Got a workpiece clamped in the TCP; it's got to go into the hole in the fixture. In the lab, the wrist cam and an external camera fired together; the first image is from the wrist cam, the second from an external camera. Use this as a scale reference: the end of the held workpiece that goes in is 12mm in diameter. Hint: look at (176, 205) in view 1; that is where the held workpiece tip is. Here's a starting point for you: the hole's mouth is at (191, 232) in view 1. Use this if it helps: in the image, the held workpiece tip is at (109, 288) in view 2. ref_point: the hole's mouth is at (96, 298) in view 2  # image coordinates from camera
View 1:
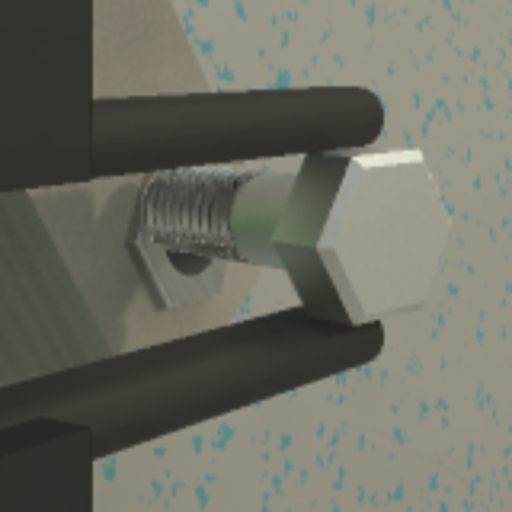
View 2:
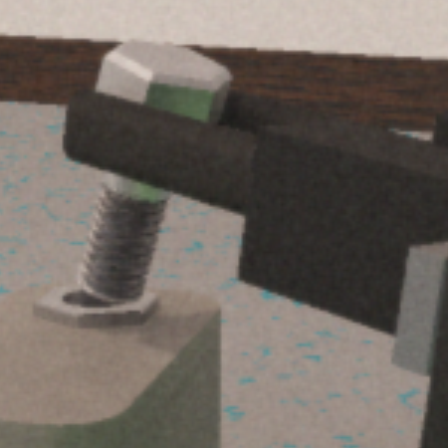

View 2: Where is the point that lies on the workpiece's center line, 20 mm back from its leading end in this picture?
(138, 180)
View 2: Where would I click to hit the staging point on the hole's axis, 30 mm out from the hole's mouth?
(95, 128)
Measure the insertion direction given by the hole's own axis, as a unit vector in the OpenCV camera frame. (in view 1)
[-0.89, 0.09, 0.45]
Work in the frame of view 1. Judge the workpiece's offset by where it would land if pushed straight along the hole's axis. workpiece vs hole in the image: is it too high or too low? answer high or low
high
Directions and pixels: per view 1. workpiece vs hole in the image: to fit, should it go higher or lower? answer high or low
low
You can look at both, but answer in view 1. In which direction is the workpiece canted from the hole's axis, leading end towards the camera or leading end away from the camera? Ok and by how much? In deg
14° away
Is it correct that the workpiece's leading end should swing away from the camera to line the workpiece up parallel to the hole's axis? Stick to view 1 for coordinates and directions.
No
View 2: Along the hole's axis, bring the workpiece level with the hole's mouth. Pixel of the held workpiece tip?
(109, 312)
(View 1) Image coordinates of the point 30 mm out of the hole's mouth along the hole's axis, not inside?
(375, 226)
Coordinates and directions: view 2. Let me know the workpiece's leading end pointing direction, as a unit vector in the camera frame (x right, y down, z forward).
[-0.17, 0.90, 0.40]
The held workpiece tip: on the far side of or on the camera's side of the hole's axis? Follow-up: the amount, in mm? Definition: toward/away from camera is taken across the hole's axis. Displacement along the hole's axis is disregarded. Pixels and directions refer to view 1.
8.3 mm to the camera's side
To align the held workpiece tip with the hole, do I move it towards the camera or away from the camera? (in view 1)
Away
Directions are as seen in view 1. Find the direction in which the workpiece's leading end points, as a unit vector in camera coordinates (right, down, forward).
[-0.74, 0.00, 0.67]
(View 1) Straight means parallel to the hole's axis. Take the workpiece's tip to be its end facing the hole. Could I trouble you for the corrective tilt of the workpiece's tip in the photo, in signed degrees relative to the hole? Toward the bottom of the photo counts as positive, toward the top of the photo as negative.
+6°
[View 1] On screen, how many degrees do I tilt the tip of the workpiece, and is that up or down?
6°, down
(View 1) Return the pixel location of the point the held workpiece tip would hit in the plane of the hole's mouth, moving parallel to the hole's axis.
(151, 206)
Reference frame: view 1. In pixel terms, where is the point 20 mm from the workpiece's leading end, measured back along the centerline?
(273, 219)
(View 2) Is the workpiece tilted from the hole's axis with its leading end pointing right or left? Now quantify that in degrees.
14° left
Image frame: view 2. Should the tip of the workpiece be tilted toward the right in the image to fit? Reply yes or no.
yes
